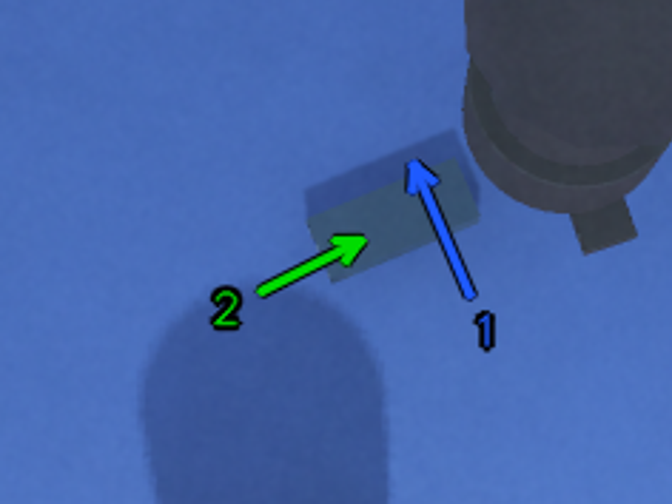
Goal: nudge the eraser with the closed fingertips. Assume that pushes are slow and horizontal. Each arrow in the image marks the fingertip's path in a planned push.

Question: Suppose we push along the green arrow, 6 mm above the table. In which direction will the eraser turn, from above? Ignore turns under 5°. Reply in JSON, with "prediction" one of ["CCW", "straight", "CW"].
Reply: {"prediction": "straight"}

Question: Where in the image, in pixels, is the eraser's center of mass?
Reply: (393, 221)

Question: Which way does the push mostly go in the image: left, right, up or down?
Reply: right

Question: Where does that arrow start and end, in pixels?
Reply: From (261, 291) to (360, 240)
